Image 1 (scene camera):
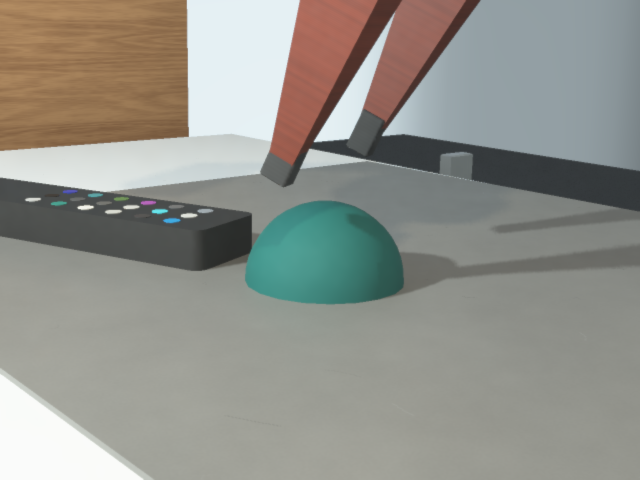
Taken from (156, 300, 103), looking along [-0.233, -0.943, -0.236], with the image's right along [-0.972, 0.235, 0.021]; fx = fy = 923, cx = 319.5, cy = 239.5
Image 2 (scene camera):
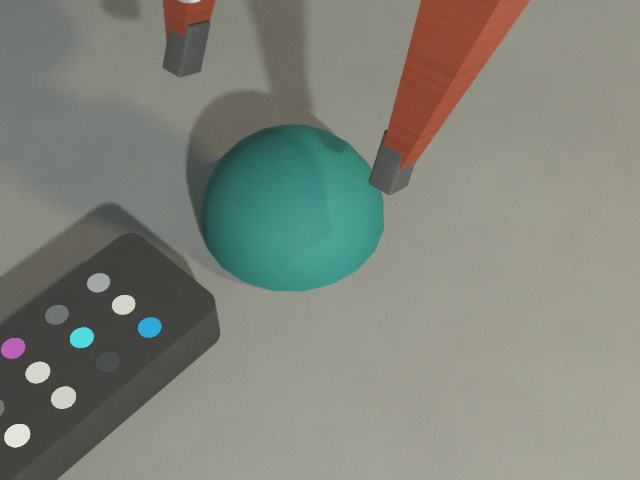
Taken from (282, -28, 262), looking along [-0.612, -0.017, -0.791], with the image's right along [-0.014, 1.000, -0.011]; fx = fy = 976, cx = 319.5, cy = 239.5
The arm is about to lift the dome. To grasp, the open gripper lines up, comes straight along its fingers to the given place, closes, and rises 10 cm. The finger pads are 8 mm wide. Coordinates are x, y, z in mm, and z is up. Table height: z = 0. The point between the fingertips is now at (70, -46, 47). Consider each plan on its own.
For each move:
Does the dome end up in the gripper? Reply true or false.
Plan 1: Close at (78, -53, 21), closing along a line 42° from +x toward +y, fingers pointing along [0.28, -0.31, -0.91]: false
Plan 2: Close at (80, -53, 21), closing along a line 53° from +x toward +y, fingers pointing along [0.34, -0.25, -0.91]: false
